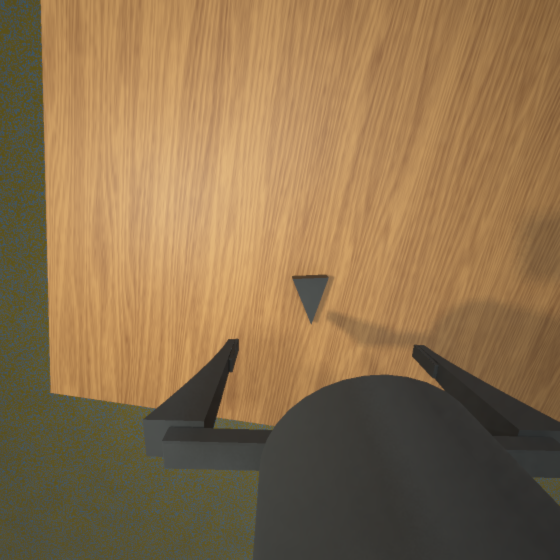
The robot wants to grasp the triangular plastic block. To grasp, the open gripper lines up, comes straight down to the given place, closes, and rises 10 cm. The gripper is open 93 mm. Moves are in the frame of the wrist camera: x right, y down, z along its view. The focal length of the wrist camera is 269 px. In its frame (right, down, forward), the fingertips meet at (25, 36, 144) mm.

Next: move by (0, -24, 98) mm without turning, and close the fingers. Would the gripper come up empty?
Yes

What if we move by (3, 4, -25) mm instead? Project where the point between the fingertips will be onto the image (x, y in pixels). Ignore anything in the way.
(342, 370)

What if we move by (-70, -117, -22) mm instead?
(180, 100)

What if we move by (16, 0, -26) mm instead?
(371, 362)

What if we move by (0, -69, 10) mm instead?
(323, 222)
